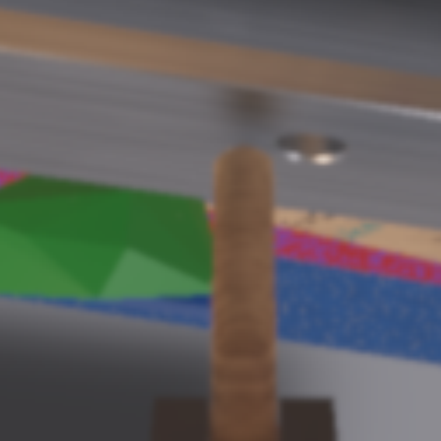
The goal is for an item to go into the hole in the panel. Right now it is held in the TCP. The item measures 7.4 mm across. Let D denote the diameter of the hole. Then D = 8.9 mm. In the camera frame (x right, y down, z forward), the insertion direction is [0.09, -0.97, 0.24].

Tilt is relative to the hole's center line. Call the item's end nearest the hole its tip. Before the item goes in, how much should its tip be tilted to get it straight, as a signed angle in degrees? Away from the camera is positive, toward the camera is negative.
-15°
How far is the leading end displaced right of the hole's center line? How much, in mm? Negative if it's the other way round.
-8.2
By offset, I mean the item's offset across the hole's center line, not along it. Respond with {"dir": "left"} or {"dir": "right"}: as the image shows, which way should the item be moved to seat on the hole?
{"dir": "right"}
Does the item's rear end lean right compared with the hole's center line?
Yes
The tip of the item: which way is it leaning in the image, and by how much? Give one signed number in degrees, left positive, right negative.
5°
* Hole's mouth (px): [310, 147]
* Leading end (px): [243, 157]
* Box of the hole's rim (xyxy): [275, 134, 345, 160]
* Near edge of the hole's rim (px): [312, 135]
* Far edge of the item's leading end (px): [243, 168]
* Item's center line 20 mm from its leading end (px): [243, 298]
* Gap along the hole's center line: 2.3 mm
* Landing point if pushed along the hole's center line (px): [245, 140]
